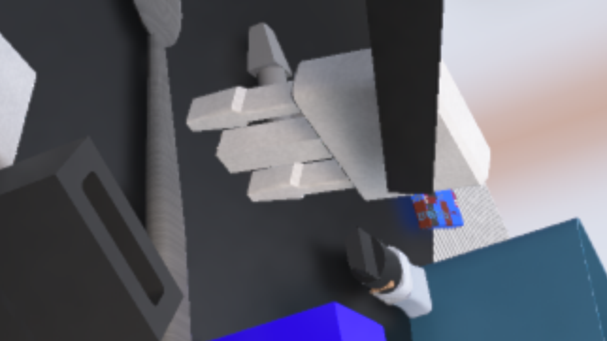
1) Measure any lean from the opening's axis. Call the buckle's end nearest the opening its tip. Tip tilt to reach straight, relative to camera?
9° toward the camera.
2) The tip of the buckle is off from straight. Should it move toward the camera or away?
toward
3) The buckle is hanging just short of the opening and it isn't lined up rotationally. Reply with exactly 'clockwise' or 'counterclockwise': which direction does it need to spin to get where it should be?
clockwise
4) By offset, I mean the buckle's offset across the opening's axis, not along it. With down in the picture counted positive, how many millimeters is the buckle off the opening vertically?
-8.8 mm
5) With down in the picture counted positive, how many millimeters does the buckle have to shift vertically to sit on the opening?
8.8 mm
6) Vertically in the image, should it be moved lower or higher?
Lower
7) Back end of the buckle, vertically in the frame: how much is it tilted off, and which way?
10°, down
